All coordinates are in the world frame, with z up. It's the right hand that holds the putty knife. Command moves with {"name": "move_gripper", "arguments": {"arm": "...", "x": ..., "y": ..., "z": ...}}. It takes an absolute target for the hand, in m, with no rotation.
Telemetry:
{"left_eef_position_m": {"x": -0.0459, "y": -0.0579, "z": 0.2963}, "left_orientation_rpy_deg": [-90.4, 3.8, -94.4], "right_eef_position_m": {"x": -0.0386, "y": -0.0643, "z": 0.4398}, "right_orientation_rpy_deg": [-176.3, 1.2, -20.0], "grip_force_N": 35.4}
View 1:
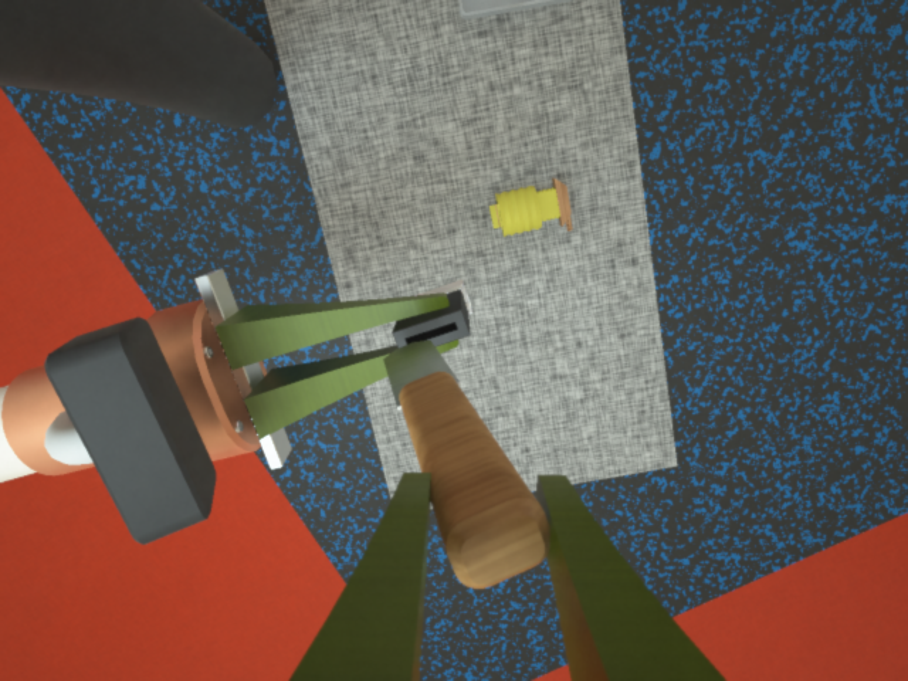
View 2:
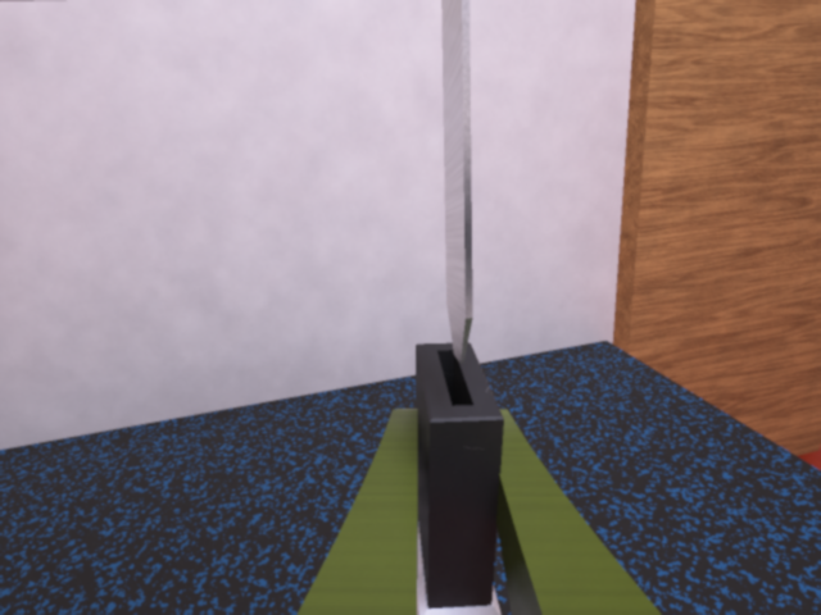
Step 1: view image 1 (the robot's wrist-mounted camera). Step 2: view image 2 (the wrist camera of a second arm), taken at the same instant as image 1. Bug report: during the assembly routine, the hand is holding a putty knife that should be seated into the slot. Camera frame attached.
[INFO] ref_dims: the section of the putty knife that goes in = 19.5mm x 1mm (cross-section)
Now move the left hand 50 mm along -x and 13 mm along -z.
{"name": "move_gripper", "arguments": {"arm": "left", "x": -0.0959, "y": -0.0579, "z": 0.2833}}
